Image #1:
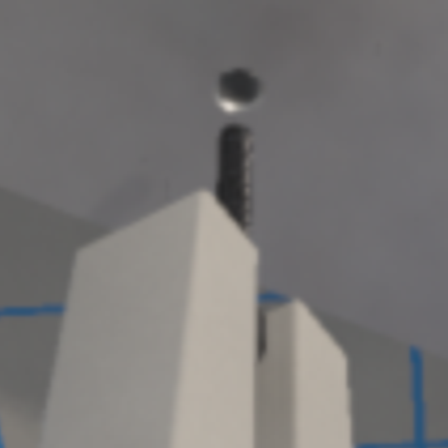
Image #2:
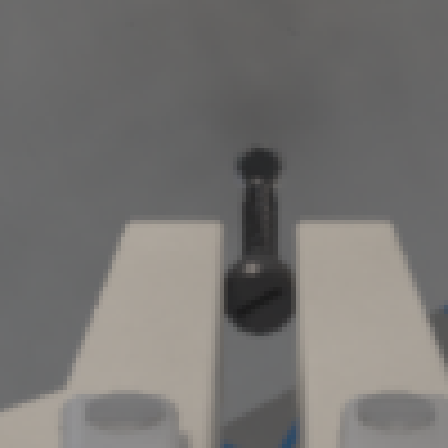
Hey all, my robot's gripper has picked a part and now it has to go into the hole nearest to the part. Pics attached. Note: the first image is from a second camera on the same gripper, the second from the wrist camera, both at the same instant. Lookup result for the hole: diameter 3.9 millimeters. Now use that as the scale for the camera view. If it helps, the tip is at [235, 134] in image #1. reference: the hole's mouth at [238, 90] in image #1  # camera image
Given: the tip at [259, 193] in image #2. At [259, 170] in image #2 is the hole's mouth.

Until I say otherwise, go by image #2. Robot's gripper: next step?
It's lined up and straight, so push it straight in.
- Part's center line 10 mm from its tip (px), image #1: [233, 210]
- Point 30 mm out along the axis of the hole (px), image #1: [231, 328]
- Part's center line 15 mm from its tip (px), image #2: [259, 252]
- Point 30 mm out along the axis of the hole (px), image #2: [259, 289]
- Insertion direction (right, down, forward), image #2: [0.00, -0.31, 0.95]
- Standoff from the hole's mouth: 6.2 mm
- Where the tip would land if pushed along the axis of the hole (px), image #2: [259, 172]
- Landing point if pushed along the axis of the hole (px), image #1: [237, 91]
